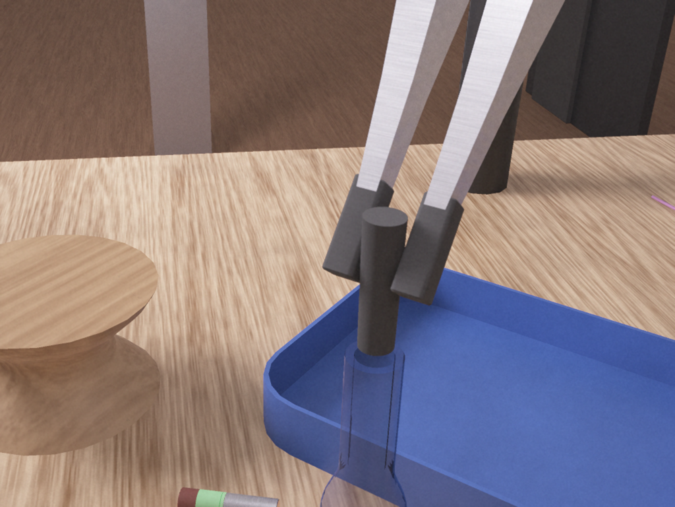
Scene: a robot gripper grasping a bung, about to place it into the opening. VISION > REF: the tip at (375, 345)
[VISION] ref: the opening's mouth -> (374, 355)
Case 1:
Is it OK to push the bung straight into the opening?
Yes. It's lined up and straight, so push it straight in.
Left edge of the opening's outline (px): (354, 353)
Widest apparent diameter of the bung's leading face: 38 px
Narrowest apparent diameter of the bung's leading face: 21 px
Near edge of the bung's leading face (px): (375, 356)
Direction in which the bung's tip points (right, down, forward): [-0.04, 0.88, 0.47]
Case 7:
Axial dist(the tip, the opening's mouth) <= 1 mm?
No
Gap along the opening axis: 3.7 mm
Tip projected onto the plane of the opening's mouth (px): (375, 355)
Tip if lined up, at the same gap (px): (375, 345)
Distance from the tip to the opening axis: 0.2 mm
